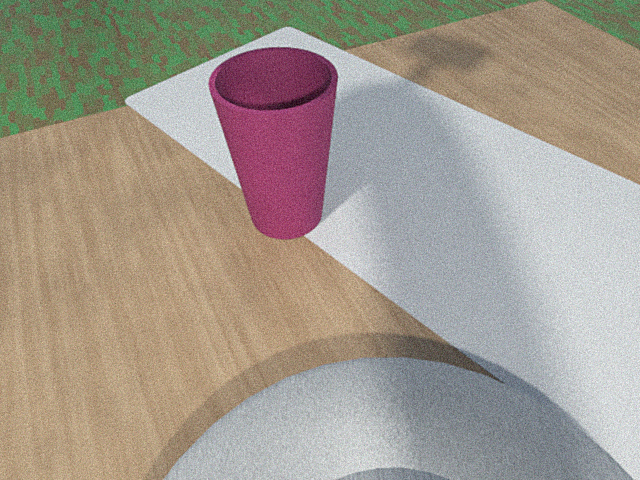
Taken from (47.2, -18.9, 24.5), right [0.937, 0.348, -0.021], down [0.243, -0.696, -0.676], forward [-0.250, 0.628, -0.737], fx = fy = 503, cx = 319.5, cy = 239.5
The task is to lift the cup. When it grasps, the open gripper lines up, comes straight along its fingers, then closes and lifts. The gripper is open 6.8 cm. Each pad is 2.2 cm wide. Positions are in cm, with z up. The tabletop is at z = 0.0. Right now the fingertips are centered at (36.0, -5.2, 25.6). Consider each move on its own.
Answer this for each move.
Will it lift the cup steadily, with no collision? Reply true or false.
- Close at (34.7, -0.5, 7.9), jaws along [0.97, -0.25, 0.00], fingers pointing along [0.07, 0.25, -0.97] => false
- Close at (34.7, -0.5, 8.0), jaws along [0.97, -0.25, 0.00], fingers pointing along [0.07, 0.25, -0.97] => false
